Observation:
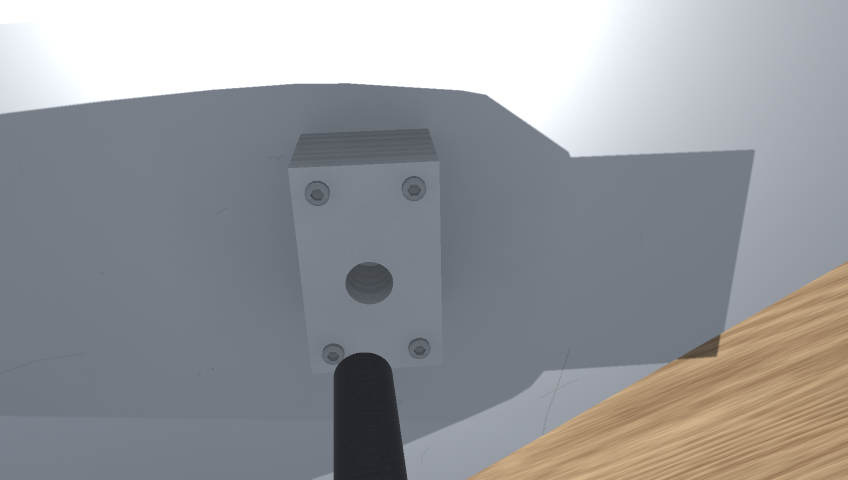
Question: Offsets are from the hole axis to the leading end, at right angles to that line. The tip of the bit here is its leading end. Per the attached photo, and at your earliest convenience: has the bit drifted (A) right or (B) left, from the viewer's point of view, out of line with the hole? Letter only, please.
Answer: B

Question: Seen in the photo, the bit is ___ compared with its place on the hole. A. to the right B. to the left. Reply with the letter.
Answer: B

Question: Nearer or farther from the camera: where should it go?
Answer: nearer

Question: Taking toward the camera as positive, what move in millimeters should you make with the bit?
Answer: 1.0 mm

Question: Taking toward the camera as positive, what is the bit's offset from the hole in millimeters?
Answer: -1.0 mm

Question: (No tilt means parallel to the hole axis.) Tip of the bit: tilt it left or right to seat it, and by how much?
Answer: Right by 2.8°
